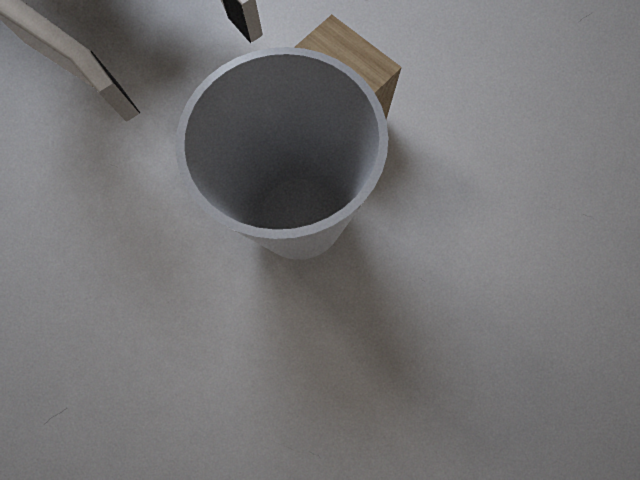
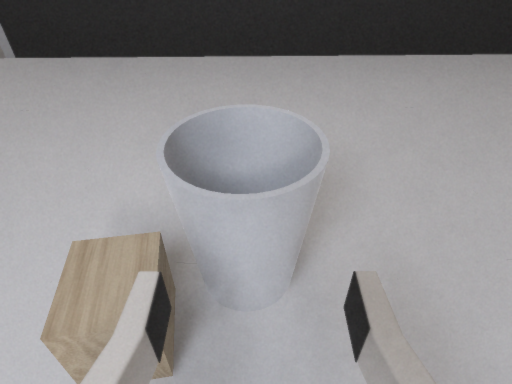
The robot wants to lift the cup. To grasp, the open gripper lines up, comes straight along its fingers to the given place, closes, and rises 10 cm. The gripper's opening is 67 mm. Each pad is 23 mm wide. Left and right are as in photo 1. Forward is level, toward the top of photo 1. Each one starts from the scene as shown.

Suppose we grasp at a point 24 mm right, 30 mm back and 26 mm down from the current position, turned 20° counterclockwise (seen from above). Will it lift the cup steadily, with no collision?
No.

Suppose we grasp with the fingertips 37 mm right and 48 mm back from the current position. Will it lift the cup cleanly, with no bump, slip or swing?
No.

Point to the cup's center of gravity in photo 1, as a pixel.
[293, 189]
